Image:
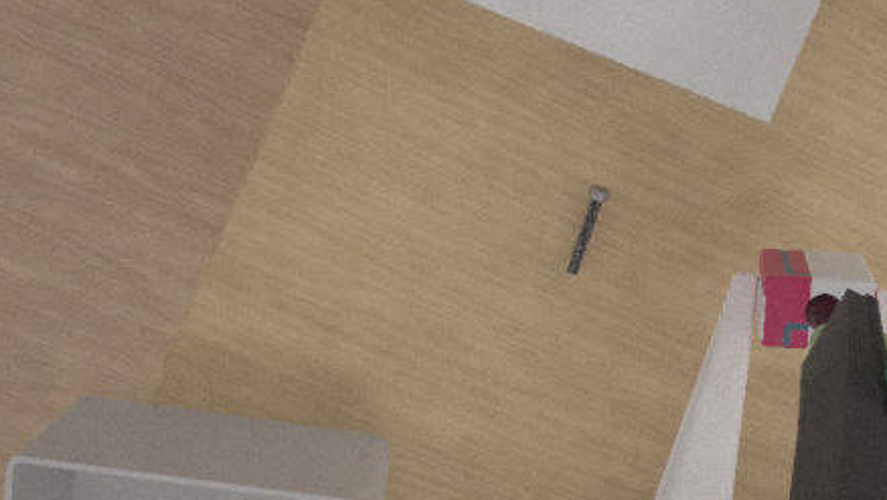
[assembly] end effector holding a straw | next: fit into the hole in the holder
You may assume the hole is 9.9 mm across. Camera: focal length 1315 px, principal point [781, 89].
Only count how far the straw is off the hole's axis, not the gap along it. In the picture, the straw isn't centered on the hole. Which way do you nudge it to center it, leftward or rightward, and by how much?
Rightward, 1.2 mm
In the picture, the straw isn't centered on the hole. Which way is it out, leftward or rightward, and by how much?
Leftward, 1.2 mm
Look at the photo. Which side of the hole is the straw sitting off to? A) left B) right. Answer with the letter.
A
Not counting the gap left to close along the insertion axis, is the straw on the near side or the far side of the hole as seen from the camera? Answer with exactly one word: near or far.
near
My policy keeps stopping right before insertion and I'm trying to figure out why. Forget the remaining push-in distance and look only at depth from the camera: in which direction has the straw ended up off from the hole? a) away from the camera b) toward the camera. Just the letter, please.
b
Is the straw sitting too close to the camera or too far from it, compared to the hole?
Too close
